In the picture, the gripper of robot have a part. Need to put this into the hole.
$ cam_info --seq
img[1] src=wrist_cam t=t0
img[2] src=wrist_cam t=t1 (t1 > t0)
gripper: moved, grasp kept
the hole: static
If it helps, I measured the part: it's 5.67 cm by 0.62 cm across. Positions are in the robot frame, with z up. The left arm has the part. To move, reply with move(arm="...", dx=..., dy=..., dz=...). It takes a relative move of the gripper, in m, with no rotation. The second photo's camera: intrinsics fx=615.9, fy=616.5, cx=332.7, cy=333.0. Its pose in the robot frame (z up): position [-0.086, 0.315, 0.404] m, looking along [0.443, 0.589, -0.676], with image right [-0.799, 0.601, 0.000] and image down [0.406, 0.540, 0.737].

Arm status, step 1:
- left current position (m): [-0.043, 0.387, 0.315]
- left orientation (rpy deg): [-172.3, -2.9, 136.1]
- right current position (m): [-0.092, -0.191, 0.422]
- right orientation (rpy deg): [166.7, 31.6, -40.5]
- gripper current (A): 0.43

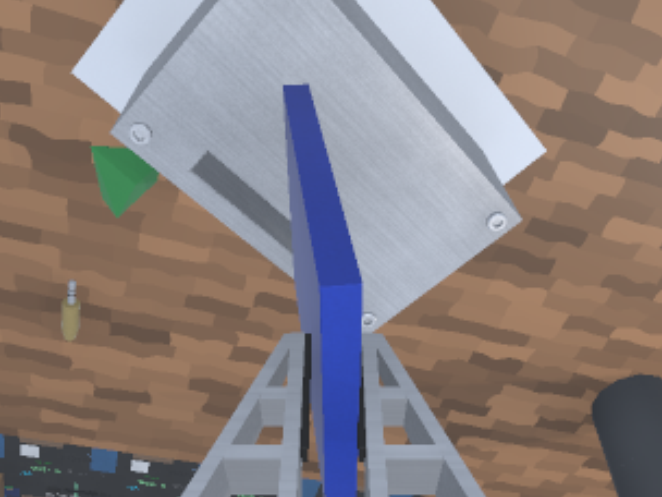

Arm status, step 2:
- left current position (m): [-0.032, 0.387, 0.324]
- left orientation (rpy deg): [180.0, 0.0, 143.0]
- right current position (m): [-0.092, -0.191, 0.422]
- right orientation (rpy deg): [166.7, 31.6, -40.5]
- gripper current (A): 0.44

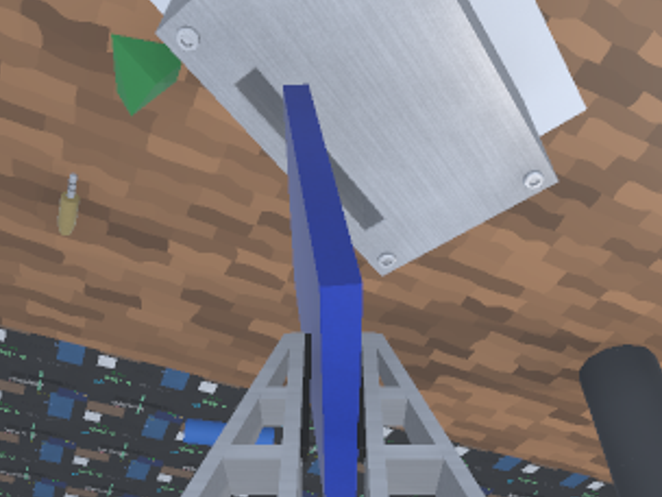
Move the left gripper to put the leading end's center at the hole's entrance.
move(arm="left", dx=-0.005, dy=0.000, dz=-0.011)
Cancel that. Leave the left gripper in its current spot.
move(arm="left", dx=0.000, dy=0.000, dz=0.000)
